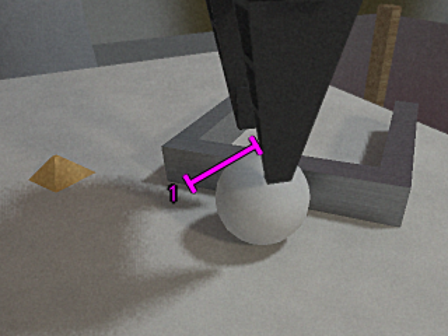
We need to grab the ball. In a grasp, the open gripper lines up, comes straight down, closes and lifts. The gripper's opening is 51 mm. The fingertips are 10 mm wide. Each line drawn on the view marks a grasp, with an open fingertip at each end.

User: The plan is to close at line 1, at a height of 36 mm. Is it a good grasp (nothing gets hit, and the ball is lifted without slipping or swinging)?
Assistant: No.
